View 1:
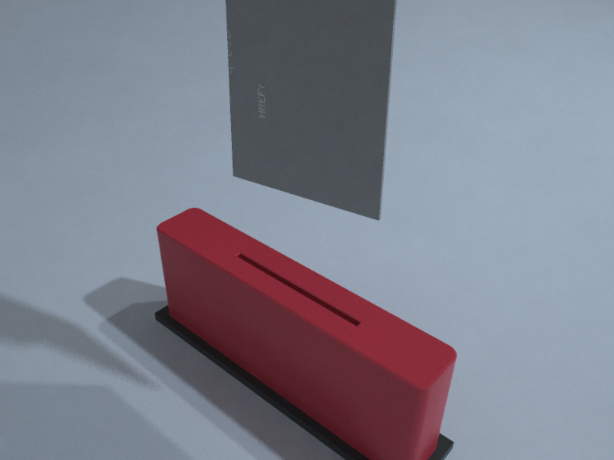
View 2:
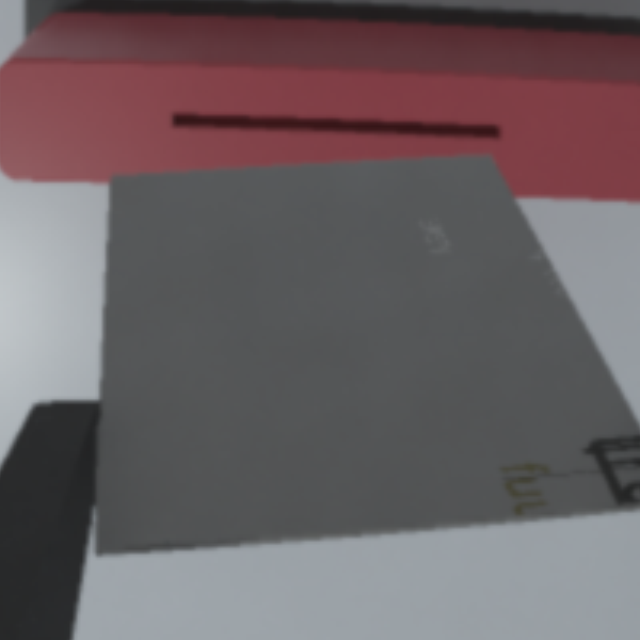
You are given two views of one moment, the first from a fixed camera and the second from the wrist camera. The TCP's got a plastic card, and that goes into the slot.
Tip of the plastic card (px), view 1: [300, 196]
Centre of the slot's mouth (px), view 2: [337, 125]
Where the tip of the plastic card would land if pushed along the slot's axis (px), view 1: [299, 299]
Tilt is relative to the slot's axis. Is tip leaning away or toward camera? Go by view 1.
toward
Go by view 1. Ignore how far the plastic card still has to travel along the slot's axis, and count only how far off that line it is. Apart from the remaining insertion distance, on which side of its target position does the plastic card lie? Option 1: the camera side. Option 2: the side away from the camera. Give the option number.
1
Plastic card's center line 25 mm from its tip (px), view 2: [321, 242]
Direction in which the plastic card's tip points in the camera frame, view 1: [-0.02, 0.90, 0.43]
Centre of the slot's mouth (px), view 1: [294, 286]
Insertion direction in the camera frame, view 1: [-0.02, 0.82, 0.57]
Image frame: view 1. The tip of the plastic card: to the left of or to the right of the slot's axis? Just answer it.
Right
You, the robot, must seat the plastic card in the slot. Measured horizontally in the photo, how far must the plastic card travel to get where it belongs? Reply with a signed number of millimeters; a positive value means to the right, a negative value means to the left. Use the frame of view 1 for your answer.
-2 mm
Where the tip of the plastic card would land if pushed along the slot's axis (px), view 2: [303, 102]
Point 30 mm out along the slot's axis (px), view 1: [294, 212]
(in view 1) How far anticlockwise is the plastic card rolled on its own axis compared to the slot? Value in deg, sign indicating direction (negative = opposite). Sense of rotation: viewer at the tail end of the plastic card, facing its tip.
3
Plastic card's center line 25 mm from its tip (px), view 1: [301, 112]
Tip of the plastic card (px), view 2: [302, 166]
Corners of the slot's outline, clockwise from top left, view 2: [174, 114], [499, 126], [498, 138], [174, 126]
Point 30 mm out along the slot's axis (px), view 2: [341, 174]
